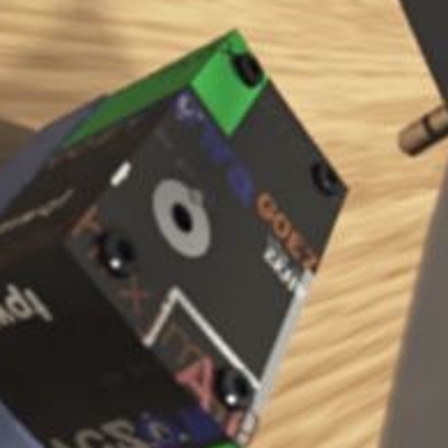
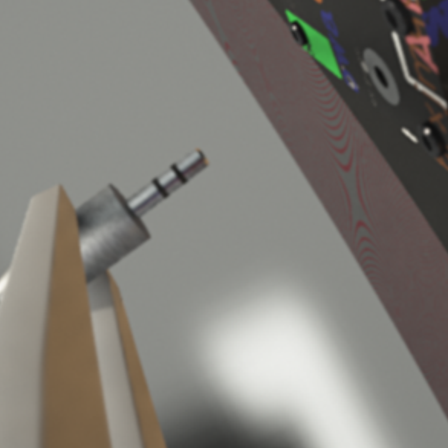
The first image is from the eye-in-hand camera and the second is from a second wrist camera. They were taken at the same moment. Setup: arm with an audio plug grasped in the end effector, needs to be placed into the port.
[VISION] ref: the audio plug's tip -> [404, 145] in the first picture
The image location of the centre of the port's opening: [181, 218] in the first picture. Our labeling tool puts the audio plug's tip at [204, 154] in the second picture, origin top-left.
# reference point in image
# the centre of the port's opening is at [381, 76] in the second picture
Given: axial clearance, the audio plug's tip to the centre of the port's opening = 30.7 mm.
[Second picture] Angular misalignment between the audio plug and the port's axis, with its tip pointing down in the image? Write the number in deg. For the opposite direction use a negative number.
-9

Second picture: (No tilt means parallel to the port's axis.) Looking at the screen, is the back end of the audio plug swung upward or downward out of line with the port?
downward

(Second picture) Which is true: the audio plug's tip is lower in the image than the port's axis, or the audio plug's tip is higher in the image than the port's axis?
higher

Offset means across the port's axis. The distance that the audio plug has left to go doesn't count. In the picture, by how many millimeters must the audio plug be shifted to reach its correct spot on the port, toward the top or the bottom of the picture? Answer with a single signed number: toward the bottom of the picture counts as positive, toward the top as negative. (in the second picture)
+3.0 mm

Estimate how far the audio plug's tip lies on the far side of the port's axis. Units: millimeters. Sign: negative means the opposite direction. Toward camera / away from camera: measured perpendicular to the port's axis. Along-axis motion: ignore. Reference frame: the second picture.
-1.5

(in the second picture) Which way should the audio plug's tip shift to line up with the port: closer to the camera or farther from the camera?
farther
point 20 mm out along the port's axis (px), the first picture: [310, 160]
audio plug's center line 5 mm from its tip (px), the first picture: [437, 125]
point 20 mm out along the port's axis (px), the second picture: [273, 138]
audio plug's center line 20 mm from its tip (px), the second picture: [99, 234]
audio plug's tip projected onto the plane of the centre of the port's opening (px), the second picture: [374, 58]
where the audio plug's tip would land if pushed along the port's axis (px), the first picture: [199, 237]

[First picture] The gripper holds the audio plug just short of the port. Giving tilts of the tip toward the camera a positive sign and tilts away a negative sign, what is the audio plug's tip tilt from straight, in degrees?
-7°
